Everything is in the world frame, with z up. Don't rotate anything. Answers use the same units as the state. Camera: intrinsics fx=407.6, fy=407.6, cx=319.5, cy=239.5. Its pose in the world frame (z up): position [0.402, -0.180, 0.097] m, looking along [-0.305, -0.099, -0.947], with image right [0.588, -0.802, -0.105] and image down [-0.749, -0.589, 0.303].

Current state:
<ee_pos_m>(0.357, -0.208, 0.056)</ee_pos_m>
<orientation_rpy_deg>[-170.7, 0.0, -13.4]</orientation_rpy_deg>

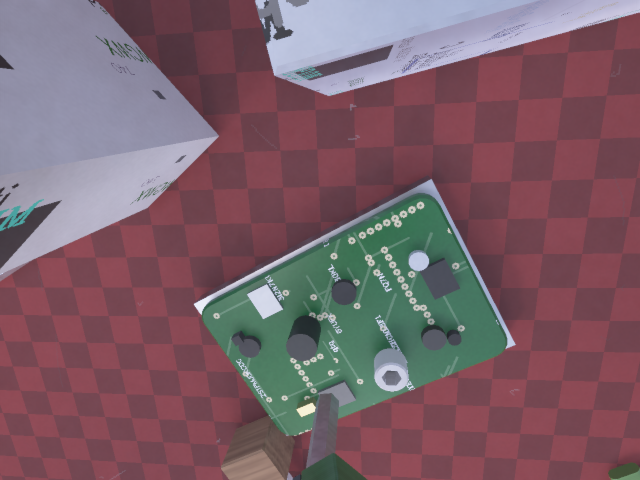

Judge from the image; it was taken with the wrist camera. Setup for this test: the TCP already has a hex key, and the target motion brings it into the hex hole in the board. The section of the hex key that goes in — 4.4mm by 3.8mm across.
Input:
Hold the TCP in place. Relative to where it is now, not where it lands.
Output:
(0.000, 0.000, 0.000)
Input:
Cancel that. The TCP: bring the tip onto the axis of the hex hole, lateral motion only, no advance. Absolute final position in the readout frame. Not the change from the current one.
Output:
(0.359, -0.223, 0.056)
